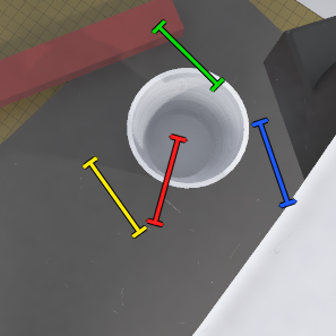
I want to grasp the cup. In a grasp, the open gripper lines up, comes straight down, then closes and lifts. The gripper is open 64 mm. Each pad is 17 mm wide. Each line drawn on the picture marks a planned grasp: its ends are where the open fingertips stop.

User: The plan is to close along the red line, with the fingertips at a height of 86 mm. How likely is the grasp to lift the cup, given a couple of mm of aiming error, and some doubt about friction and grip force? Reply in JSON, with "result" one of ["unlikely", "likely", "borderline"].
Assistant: {"result": "likely"}
